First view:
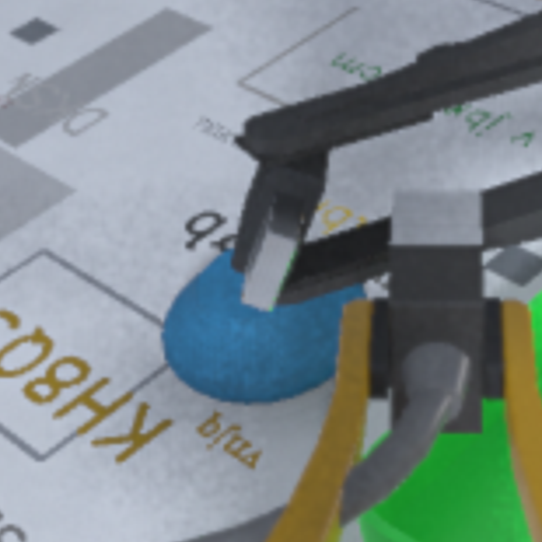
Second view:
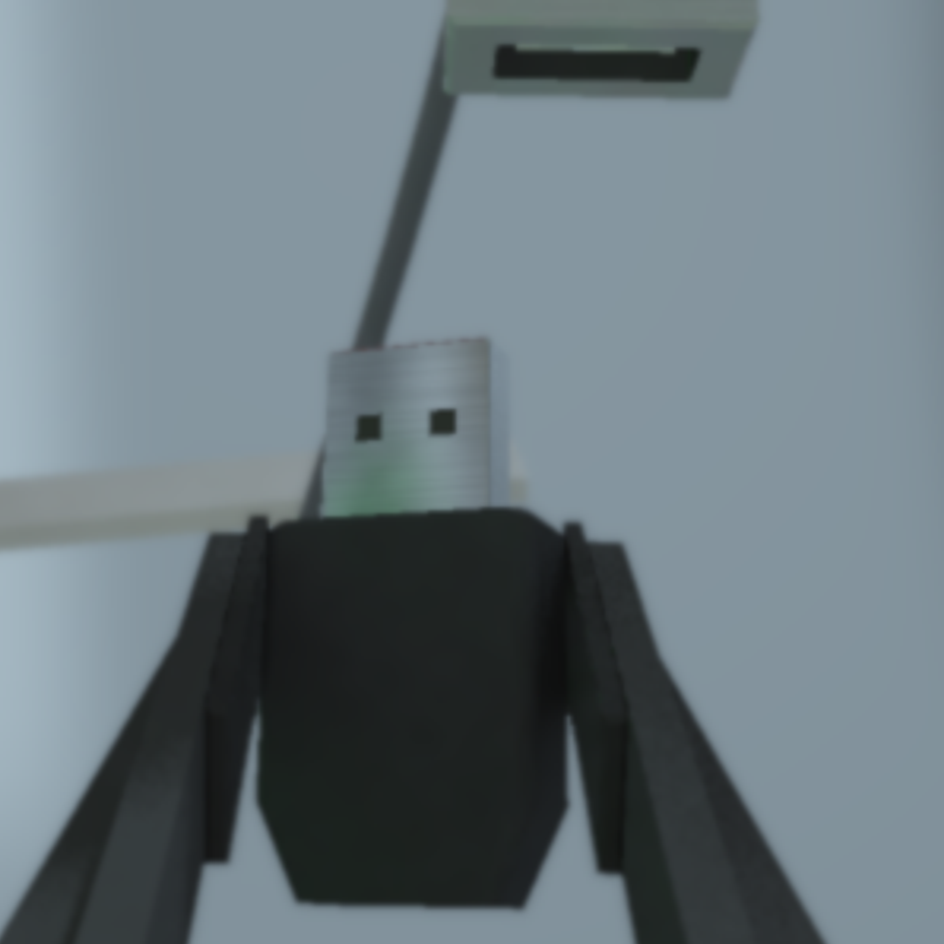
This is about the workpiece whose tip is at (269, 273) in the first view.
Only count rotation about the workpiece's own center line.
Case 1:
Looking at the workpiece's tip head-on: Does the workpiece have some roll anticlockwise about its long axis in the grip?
no
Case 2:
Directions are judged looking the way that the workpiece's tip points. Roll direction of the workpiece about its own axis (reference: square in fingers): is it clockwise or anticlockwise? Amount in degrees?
21 deg anticlockwise
